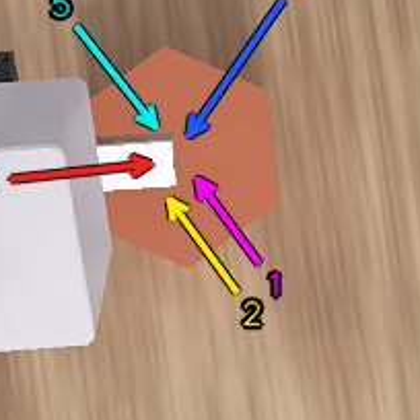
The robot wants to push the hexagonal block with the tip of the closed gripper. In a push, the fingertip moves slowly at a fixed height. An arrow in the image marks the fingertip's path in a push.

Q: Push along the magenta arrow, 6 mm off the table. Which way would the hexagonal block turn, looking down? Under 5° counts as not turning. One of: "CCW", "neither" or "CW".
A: neither
